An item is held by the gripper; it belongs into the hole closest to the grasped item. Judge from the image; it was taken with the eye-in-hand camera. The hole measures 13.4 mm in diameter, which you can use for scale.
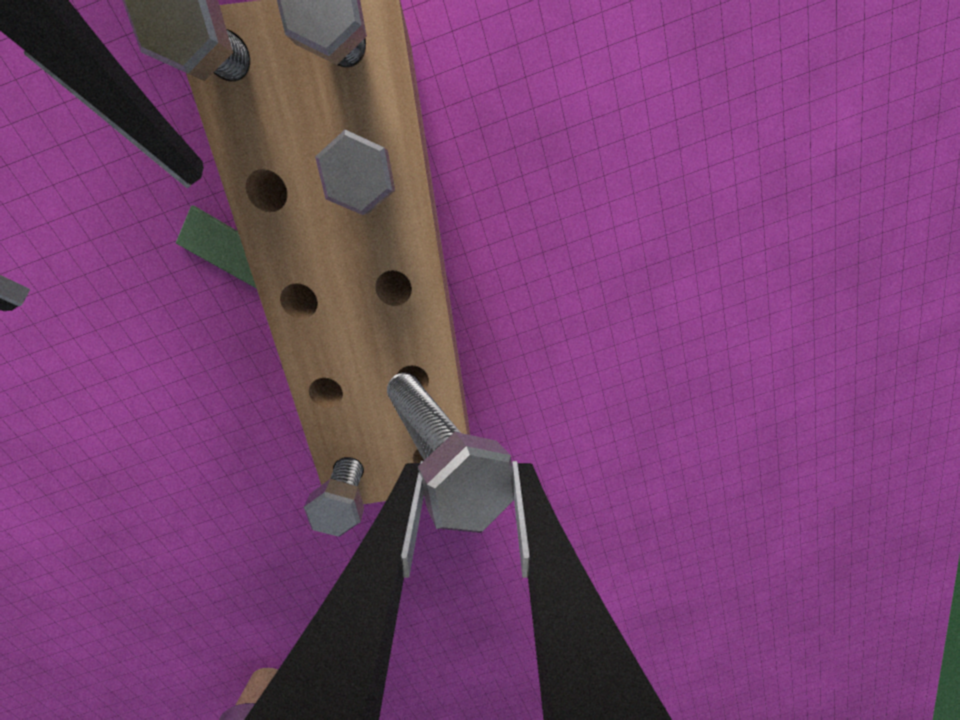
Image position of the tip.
(402, 388)
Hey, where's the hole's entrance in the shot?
(412, 380)
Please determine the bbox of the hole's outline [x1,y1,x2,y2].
[395, 365, 428, 395]
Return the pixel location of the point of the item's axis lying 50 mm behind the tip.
(441, 444)
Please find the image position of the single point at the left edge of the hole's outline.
(395, 377)
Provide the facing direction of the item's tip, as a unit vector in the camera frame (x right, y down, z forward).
[-0.37, -0.24, 0.90]
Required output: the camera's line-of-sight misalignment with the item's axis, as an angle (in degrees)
21°
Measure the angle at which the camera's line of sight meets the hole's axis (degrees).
25°
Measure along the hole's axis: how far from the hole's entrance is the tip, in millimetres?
13.8 mm
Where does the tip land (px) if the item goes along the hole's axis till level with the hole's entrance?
(405, 373)
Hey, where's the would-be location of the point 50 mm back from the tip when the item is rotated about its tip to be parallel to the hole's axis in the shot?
(383, 471)
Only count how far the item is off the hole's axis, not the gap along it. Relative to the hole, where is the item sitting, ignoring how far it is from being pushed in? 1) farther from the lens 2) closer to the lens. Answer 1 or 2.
2
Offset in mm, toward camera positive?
2.7 mm
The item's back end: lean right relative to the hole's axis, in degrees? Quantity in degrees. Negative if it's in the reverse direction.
15
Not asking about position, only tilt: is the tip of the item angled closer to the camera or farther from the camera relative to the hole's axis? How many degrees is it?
farther, 11°
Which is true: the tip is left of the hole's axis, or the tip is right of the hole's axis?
left
